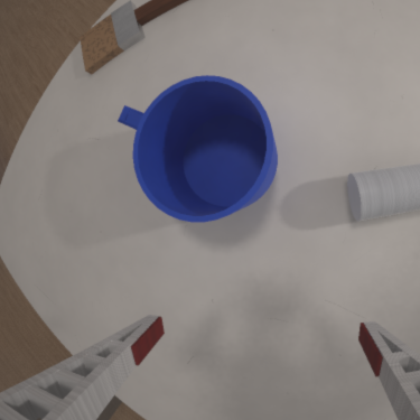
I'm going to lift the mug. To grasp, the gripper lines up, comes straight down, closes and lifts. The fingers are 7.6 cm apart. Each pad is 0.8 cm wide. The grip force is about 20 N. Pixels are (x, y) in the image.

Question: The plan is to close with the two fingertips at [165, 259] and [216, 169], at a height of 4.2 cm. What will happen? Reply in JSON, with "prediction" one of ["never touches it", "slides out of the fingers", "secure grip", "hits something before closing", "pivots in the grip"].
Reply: {"prediction": "secure grip"}
